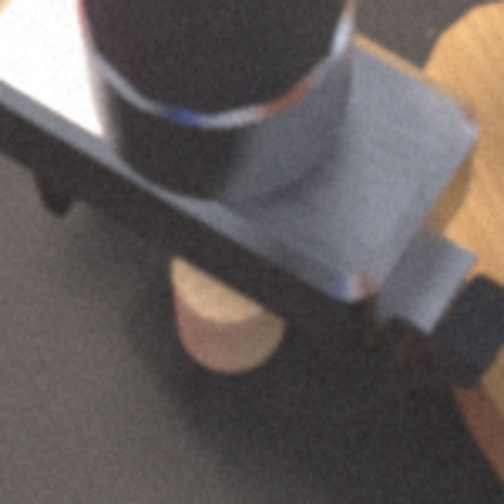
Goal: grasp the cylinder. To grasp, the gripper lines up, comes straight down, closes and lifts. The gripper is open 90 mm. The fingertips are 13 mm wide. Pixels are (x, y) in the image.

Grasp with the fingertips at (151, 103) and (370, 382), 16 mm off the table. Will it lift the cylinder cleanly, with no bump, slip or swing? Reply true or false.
false
